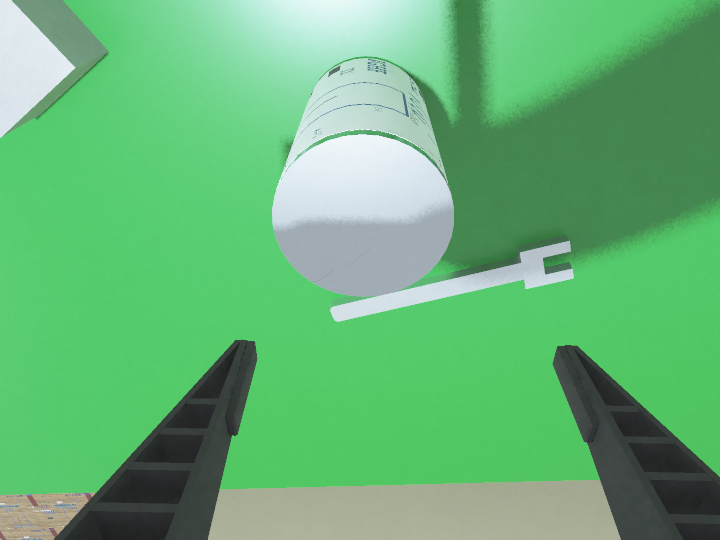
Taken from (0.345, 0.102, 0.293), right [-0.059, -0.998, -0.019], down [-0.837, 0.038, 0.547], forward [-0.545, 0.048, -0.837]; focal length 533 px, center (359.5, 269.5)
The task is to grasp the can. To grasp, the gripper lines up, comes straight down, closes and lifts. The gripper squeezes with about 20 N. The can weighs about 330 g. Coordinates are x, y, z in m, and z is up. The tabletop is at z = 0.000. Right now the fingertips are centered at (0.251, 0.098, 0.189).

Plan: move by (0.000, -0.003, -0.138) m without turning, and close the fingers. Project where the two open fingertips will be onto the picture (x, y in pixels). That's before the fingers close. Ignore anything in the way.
(316, 155) and (477, 157)

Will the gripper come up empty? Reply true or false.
true

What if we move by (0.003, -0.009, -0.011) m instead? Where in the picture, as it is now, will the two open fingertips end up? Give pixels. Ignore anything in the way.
(295, 313) and (579, 318)

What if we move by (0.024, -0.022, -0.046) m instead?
(341, 186) and (594, 190)
